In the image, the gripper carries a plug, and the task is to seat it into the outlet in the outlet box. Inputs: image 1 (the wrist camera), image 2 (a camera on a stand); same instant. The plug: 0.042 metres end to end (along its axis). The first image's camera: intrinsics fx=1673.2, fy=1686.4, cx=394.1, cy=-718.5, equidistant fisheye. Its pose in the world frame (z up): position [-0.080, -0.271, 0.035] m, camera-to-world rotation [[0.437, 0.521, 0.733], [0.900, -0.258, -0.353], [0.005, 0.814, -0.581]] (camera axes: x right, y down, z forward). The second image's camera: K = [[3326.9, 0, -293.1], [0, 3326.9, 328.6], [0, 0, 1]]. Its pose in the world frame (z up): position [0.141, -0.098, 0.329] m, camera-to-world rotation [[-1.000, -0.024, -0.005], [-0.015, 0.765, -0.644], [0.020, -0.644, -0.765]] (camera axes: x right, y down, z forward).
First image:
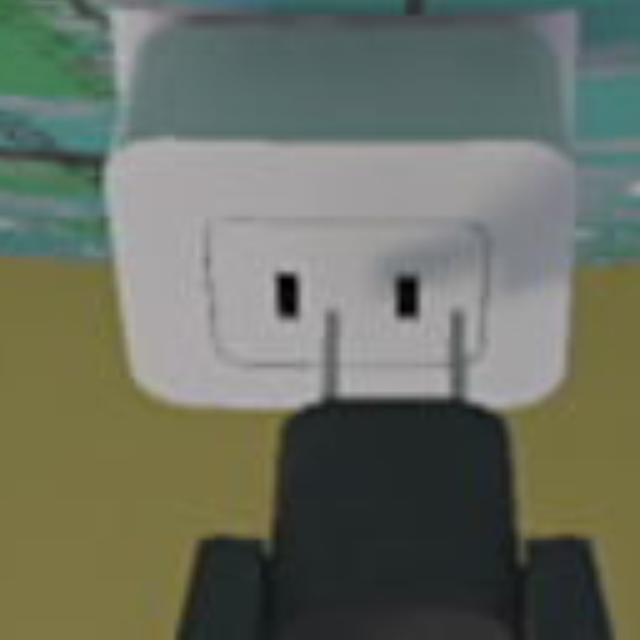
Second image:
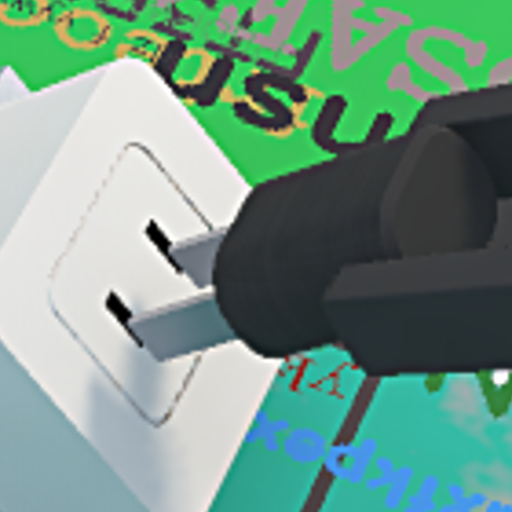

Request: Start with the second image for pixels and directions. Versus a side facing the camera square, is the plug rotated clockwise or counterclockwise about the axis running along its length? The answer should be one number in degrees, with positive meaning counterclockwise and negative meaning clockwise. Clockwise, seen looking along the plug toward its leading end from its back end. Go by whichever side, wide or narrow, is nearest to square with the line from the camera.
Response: +32
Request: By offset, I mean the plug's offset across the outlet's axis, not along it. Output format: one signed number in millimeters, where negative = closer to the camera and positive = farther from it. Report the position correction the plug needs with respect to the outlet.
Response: 4.1
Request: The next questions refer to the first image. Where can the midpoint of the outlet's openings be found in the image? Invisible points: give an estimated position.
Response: (347, 297)
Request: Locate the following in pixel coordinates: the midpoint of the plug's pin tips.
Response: (394, 327)
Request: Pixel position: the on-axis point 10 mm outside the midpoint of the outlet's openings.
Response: (345, 363)
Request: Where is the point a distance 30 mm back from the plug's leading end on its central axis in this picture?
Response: (394, 549)
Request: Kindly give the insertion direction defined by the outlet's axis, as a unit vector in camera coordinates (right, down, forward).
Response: [0.00, -0.19, 0.98]
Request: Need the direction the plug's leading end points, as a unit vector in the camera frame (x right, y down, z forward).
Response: [0.00, -0.19, 0.98]
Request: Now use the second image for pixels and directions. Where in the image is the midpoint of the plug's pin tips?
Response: (163, 303)
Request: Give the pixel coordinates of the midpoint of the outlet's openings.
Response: (146, 282)
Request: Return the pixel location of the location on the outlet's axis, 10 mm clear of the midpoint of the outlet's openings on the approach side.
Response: (208, 262)
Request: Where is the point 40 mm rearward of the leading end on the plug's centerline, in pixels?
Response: (434, 218)
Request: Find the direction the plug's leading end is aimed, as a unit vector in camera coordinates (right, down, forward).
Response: [-0.63, 0.22, 0.74]
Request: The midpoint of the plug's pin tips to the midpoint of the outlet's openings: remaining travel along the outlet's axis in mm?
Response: 5.0 mm
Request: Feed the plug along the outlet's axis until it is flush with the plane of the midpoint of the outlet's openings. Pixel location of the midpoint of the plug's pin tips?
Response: (132, 313)
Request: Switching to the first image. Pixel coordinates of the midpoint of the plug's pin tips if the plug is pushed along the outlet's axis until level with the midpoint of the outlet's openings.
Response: (394, 295)
